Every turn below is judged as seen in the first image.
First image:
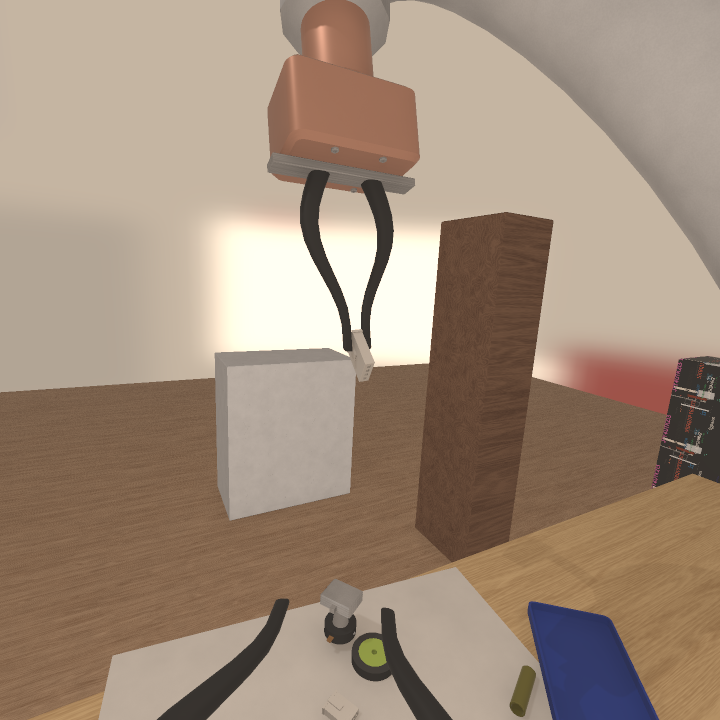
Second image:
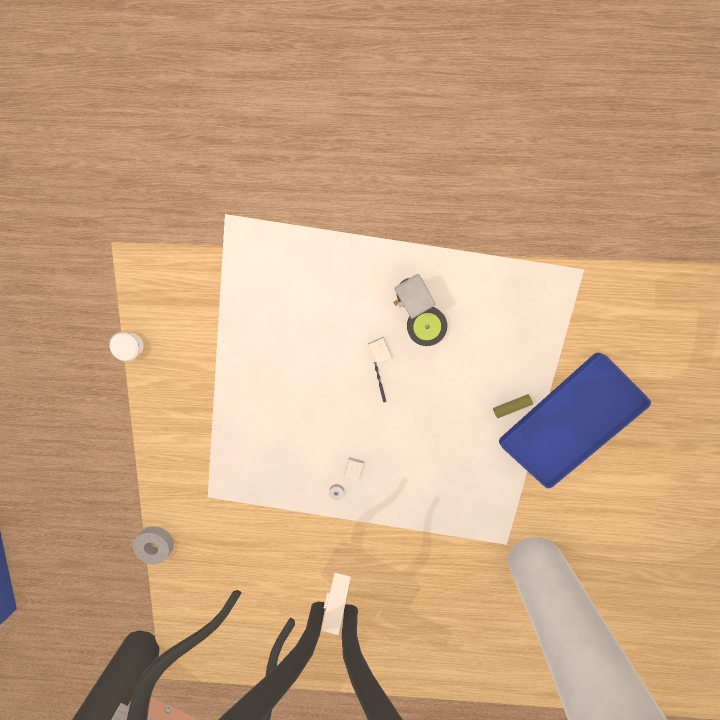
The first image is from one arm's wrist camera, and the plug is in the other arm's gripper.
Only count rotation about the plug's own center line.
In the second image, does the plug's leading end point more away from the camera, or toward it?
away
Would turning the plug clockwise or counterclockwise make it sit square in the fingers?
clockwise
